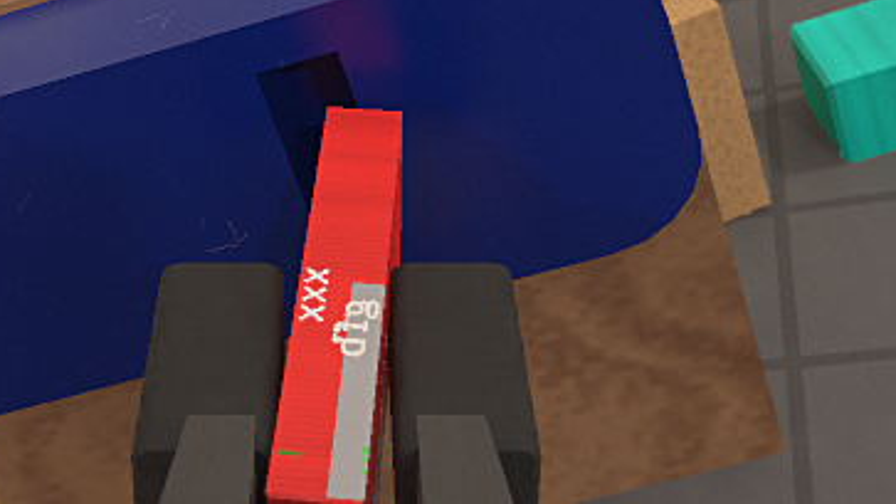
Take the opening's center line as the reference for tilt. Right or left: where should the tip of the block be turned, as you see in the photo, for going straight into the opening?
left
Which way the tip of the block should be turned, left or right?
It should be turned to the left.
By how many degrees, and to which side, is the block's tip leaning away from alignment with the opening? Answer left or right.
6.0 degrees, right
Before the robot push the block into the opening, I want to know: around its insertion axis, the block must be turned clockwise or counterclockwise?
Counterclockwise
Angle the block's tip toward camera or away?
away
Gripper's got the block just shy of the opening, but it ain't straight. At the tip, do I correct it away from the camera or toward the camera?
Away
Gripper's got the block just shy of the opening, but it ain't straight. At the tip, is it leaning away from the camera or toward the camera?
Toward
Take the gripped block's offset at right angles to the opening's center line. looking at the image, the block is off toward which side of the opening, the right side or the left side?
the right side
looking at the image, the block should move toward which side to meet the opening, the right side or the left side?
the left side
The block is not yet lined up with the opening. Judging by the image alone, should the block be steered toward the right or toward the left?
Toward the left
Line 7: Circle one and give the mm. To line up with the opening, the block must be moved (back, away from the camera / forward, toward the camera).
Forward, toward the camera, 2.4 mm
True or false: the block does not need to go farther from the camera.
True
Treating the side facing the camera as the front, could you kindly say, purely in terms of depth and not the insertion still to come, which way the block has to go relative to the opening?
Toward the front
